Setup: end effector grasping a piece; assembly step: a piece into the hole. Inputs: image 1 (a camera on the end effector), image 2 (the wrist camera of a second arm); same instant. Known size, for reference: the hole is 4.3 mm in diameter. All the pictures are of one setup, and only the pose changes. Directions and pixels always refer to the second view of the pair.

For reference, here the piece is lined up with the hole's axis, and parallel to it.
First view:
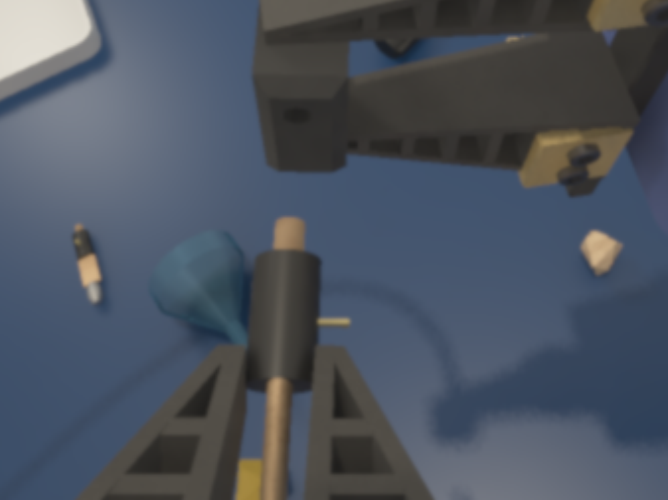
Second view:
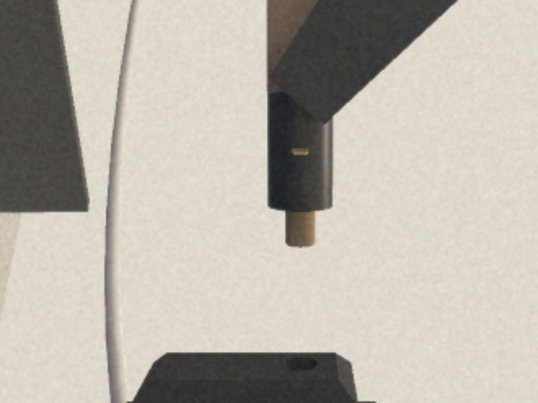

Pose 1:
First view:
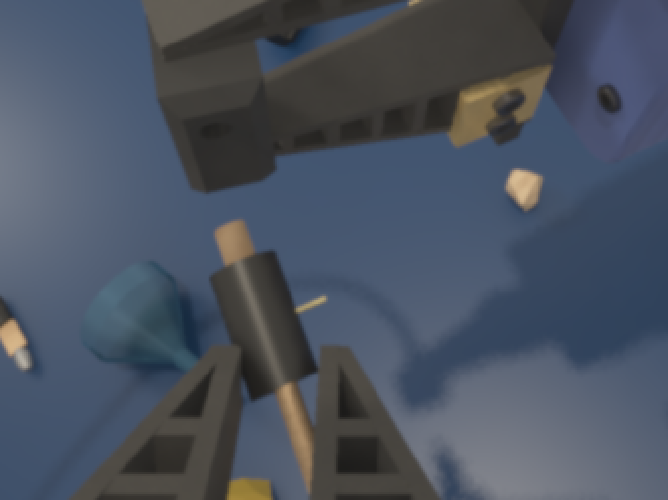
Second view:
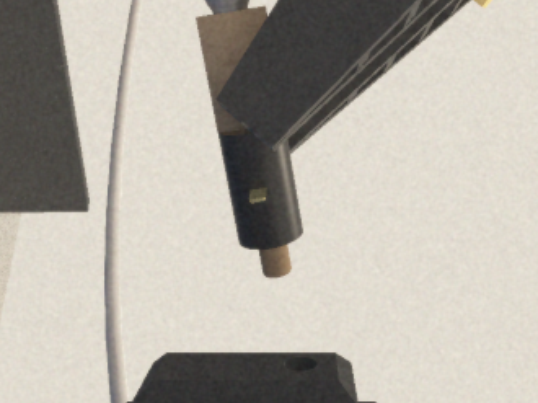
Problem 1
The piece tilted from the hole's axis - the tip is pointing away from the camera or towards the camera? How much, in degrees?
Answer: Away, 9.0°

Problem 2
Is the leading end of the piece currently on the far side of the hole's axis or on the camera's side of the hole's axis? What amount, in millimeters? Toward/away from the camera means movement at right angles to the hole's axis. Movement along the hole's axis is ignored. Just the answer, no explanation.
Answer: Far side, 0.5 mm
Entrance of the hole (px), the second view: (300, 363)
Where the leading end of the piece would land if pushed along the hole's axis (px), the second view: (277, 362)
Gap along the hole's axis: 11.8 mm

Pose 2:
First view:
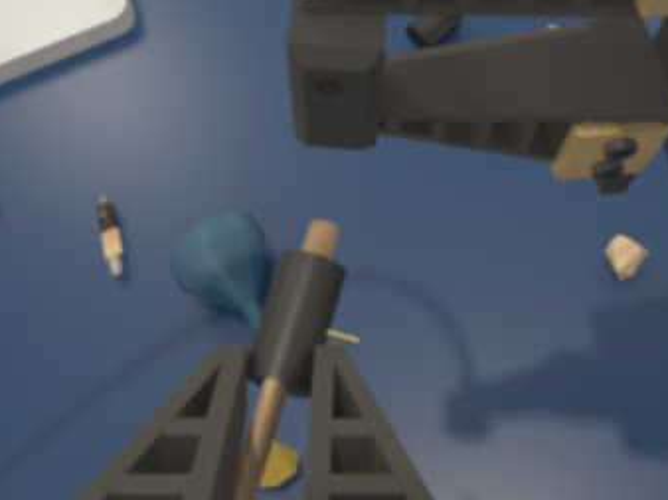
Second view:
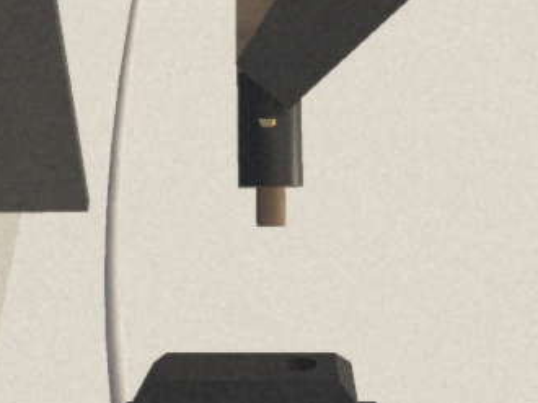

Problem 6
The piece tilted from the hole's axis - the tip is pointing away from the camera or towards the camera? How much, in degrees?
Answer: Towards, 11.1°

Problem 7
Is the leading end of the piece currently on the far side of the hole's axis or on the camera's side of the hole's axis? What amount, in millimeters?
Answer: Camera's side, 1.1 mm
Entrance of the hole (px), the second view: (300, 363)
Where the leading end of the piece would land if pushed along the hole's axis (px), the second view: (271, 367)
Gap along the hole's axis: 17.9 mm

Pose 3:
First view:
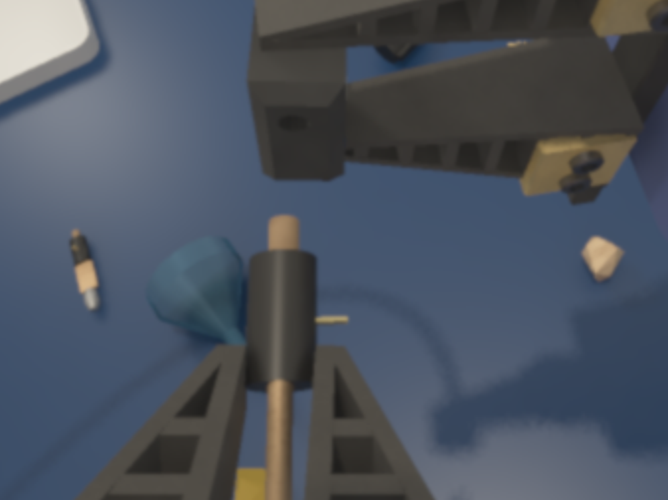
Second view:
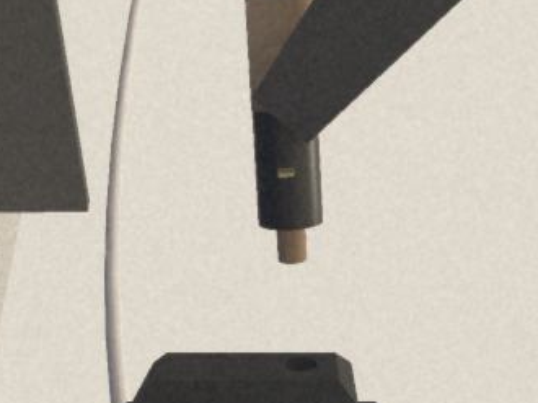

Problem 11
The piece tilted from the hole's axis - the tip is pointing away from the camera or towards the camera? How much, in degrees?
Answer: Away, 2.3°

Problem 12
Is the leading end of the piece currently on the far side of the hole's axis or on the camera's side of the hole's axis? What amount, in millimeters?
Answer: Far side, 0.4 mm
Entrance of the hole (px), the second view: (300, 363)
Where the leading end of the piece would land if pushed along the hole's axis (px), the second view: (292, 362)
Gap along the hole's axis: 13.3 mm
